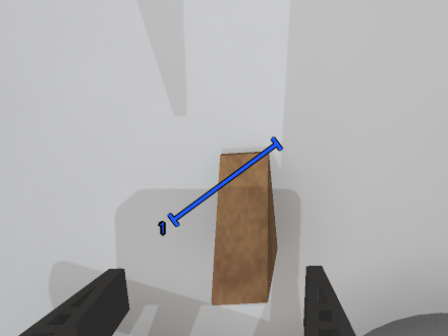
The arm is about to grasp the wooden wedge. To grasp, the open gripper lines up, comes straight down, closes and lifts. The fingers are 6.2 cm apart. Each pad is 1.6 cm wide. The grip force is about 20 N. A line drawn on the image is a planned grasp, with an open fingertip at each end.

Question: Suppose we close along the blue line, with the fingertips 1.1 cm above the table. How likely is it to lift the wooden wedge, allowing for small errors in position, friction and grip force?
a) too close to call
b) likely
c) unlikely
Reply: c
